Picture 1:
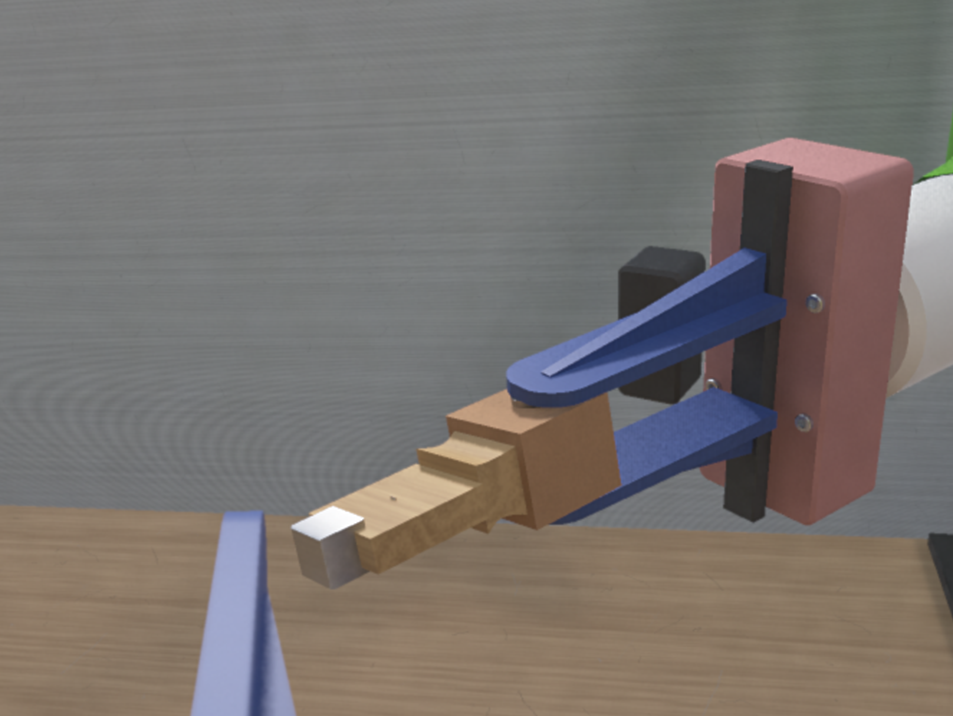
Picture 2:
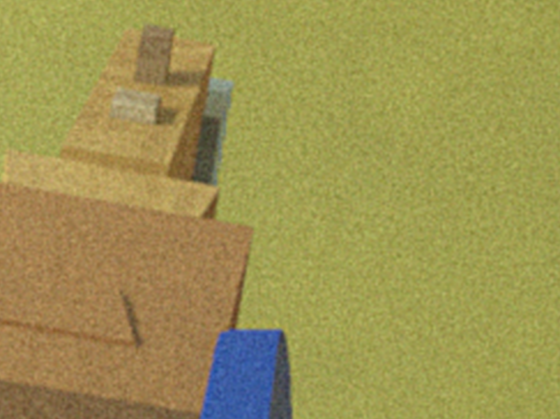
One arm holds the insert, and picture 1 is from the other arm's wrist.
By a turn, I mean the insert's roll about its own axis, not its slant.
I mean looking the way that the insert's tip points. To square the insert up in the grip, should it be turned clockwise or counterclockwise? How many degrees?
counterclockwise, 11°
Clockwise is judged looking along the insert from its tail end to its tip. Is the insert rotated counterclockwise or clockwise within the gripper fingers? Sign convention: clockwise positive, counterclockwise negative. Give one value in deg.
+11
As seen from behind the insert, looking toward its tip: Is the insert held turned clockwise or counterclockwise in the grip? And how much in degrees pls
clockwise, 11°
